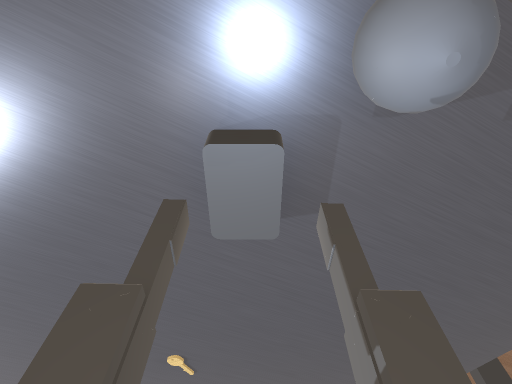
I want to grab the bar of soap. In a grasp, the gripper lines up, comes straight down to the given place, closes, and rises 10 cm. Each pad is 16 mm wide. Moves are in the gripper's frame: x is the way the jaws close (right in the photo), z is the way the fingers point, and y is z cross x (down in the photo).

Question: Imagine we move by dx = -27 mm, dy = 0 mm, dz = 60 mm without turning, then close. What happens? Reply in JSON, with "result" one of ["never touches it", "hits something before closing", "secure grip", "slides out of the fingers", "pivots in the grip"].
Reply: {"result": "hits something before closing"}
